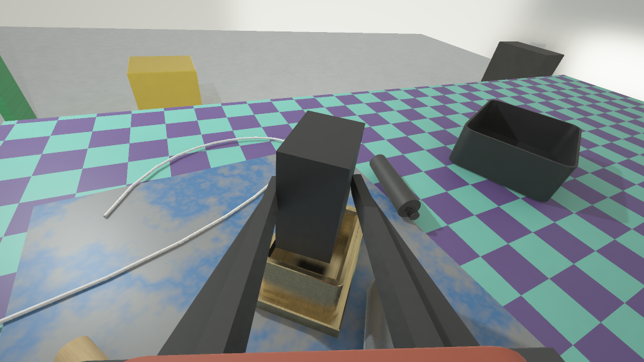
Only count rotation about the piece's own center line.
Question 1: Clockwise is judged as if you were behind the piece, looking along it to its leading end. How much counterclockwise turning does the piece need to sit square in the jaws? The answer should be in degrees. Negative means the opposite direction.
17

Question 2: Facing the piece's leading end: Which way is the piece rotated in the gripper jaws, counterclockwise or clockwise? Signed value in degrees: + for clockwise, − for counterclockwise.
-17

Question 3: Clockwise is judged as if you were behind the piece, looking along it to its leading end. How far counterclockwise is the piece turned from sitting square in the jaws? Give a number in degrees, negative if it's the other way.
-17
